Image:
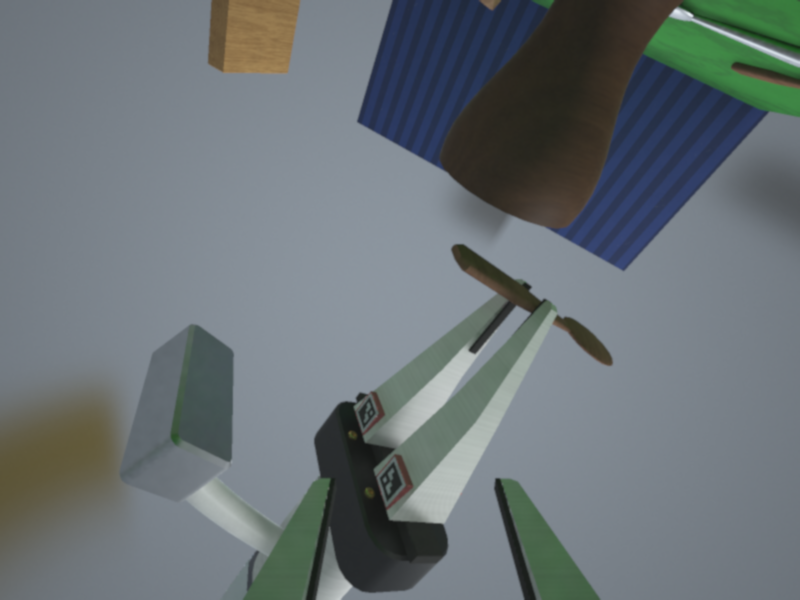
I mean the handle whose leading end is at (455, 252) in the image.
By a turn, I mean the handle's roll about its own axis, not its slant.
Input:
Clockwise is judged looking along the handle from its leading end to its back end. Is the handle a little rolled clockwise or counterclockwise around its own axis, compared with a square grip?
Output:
Clockwise
